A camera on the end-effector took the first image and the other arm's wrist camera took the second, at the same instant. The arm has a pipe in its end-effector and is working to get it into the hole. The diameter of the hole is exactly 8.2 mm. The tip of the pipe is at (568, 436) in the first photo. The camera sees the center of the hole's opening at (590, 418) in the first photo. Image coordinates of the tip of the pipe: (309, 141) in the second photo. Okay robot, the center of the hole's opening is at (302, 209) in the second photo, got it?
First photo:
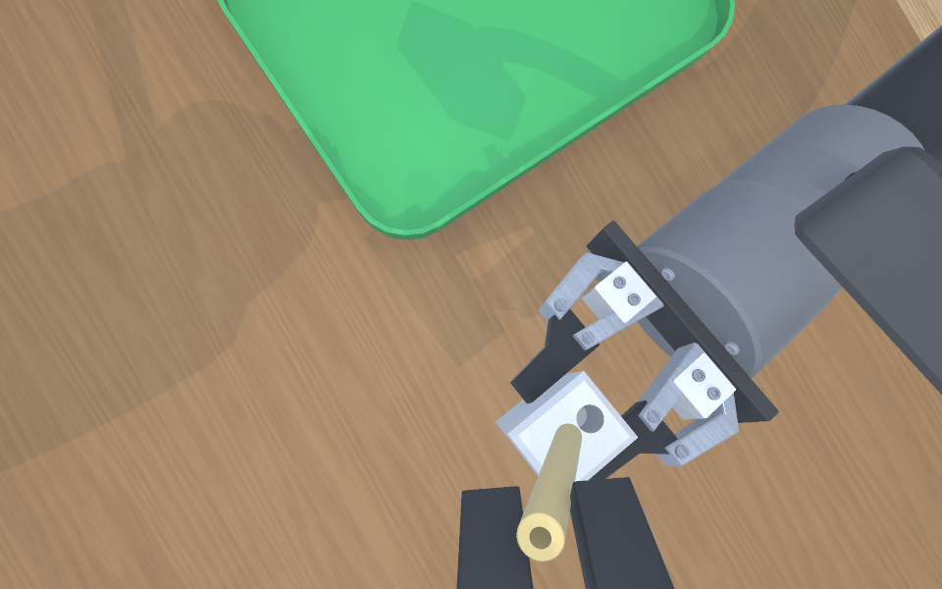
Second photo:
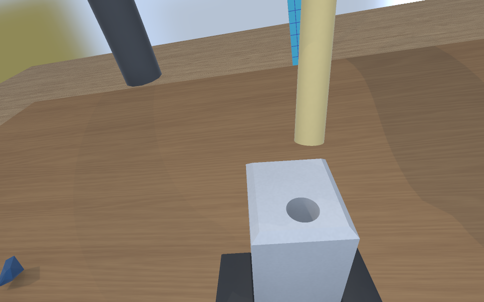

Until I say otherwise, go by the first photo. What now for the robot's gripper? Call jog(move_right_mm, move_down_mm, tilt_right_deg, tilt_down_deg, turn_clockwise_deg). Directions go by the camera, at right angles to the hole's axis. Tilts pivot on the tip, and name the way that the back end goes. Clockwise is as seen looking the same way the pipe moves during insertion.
jog(9.1, -4.1, 14, -8, 0)
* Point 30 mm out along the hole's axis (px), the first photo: (618, 425)
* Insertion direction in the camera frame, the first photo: [-0.01, 0.17, 0.99]
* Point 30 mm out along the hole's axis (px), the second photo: (314, 99)
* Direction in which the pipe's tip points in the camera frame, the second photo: [0.01, 0.94, 0.35]
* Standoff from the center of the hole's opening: 13.8 mm
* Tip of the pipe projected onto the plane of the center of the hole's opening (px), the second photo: (304, 182)
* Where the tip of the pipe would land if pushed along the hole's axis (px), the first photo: (559, 433)
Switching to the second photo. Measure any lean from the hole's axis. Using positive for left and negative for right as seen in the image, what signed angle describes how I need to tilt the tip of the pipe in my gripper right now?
1.8°
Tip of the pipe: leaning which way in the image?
Right
